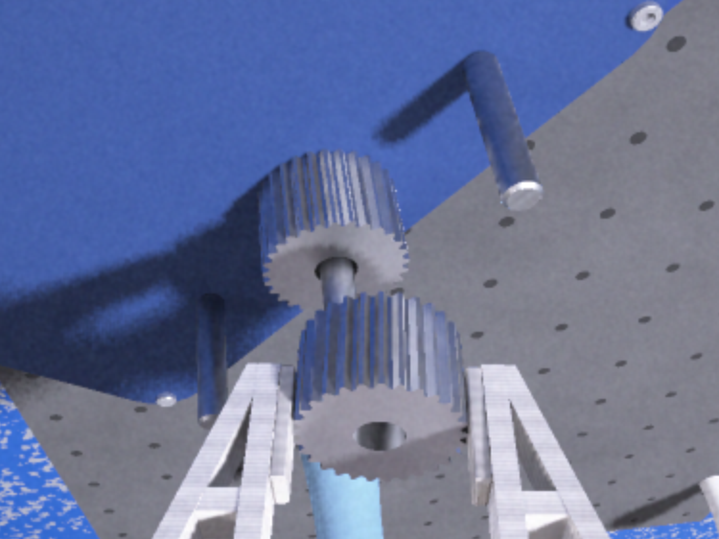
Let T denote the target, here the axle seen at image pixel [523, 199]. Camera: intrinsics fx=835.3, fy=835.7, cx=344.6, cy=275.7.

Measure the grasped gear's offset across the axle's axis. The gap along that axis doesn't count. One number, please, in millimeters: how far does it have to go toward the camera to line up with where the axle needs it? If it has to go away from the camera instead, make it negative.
+18 mm
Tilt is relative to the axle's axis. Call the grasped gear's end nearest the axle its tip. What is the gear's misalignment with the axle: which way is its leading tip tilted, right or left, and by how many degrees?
Right, 6.4 degrees
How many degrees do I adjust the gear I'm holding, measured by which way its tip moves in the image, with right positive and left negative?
-6.4°
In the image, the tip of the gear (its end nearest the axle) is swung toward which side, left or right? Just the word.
right
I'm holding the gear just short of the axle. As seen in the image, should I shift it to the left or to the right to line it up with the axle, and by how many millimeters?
To the right, 23 mm
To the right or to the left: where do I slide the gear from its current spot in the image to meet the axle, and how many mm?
To the right, 23 mm
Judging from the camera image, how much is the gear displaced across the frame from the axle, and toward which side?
23 mm toward the left
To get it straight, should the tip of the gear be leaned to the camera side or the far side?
Lean it 8.9° to the camera side.
